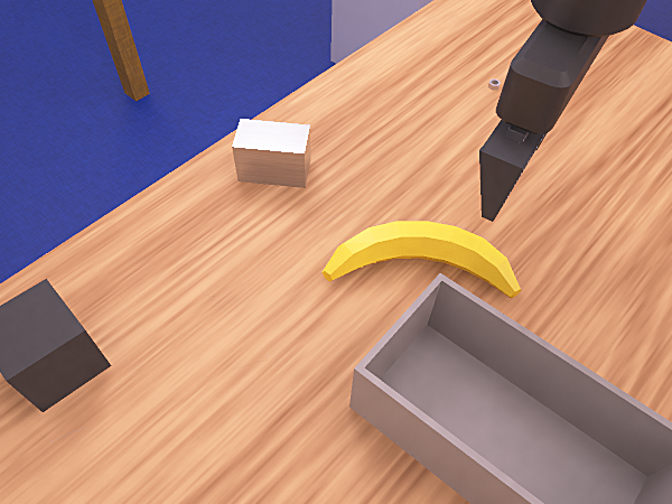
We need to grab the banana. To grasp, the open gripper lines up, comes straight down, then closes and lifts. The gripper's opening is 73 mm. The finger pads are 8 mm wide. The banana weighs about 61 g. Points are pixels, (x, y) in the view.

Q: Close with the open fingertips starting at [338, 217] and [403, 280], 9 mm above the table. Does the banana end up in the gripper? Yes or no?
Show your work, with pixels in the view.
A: Way in: clear.
The fingers overlap it by 16 mm from their tips.
Width at the pads: 31 mm
Once gripped, the pads press on it about 10° from head-on.
Weight: about 61 g
Center of mass: [422, 249], 37 mm horizontally from the middle of where it's gripped
The pads can hold that.
Answer: Yes
